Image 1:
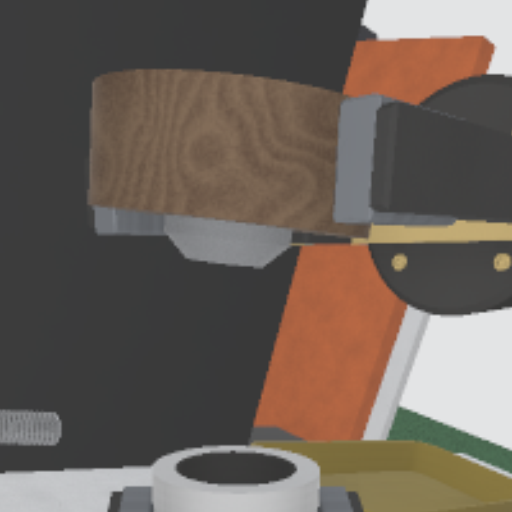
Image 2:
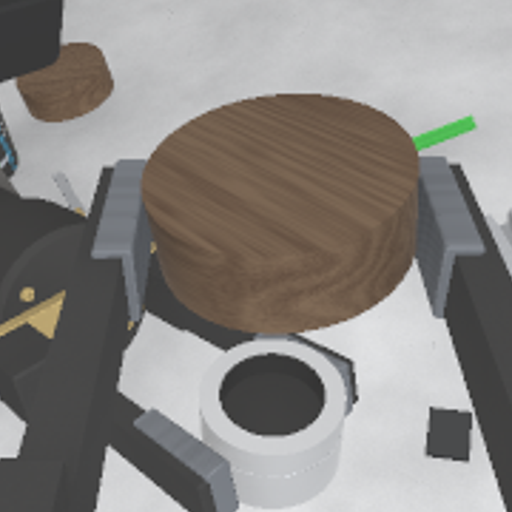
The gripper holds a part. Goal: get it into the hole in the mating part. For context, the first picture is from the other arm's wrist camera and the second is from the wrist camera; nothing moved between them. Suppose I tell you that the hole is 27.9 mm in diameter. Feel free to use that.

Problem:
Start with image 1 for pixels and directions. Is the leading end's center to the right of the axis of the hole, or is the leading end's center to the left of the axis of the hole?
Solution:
Left

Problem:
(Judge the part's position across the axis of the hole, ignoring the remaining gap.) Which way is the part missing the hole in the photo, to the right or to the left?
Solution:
It's missing it to the left.

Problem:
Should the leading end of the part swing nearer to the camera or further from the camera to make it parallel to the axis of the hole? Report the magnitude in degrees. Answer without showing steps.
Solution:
Nearer, 2.4°

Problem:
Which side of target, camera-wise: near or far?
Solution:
Far.

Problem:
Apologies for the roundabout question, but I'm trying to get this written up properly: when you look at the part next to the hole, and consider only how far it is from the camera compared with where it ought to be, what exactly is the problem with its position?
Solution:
It's too far from the camera

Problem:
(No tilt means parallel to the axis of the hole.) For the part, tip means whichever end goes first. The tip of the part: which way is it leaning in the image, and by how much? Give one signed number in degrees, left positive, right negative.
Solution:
6.4°

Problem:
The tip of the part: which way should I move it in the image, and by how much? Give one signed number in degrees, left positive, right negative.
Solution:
-6.4°

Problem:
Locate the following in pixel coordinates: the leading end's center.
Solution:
[224, 262]

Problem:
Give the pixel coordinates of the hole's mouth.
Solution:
[235, 466]

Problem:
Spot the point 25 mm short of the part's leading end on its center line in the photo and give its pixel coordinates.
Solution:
[239, 126]

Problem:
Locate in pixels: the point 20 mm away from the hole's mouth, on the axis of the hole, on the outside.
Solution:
[237, 381]

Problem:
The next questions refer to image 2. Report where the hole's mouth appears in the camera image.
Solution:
[272, 392]

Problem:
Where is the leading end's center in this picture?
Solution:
[289, 263]

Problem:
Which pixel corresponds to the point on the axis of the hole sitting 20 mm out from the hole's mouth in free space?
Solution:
[273, 340]

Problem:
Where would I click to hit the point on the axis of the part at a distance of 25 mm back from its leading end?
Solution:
[279, 176]

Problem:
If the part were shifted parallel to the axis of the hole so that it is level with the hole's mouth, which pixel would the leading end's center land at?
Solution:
[285, 390]

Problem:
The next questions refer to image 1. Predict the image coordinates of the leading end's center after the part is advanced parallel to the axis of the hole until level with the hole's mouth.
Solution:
[222, 464]

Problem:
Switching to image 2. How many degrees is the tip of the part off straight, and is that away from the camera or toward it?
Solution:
2.8°, away from the camera

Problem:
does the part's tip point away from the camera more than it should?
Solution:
yes
